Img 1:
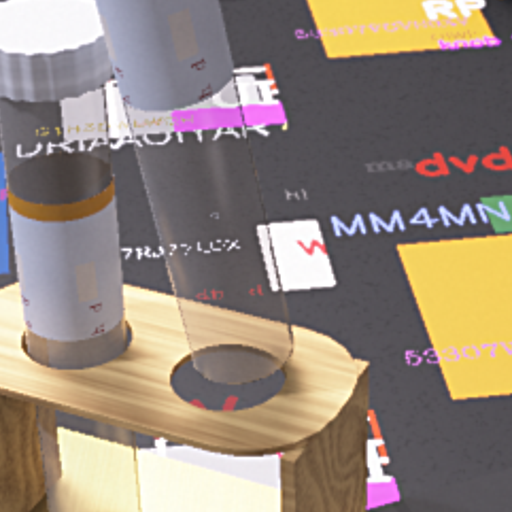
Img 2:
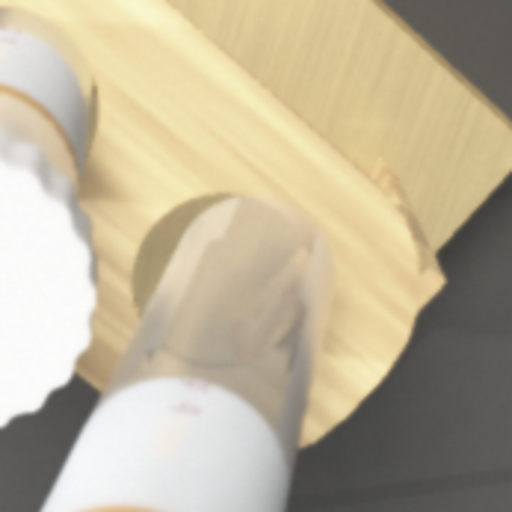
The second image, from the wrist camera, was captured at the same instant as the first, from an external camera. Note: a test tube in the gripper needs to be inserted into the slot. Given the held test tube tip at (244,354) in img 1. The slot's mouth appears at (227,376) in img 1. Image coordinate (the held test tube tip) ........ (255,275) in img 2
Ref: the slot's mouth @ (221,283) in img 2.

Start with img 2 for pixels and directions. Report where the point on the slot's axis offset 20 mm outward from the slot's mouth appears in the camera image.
(227,340)
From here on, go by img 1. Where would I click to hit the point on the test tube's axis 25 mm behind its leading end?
(218,247)
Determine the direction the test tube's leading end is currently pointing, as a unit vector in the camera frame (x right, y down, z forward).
[0.20, 0.74, 0.64]
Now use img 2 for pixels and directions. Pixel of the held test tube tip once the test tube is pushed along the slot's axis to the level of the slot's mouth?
(253,267)
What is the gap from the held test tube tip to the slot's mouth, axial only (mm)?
3.1
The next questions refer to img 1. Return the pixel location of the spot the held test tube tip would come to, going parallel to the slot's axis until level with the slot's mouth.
(245,367)
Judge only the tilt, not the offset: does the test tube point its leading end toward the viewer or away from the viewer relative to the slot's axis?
Away
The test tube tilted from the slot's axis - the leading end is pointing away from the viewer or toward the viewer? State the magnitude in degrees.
2 degrees away
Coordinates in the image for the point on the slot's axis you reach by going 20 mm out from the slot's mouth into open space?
(223,288)
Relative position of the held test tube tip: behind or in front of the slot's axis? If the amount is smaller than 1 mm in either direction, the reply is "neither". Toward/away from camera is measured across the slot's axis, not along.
Behind
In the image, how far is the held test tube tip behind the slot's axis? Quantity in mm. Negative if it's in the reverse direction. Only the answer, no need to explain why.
2.7
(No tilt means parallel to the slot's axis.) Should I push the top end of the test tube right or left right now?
Right
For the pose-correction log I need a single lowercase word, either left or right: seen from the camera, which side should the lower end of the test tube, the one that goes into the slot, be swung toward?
left
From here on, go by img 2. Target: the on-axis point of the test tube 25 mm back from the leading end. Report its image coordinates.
(228,347)
